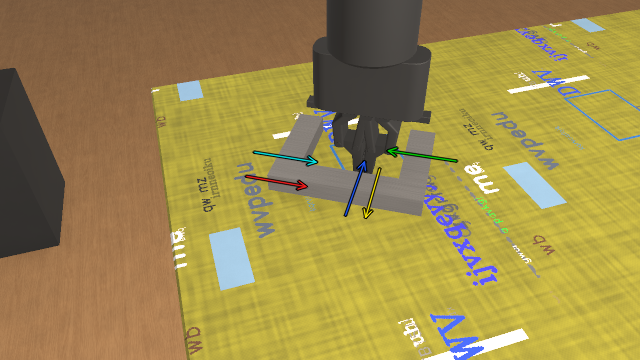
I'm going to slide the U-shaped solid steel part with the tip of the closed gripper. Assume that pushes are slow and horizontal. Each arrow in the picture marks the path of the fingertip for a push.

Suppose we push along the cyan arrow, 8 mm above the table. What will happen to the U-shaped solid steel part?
It slides along with almost no turn.

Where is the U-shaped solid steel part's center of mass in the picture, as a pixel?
(352, 167)
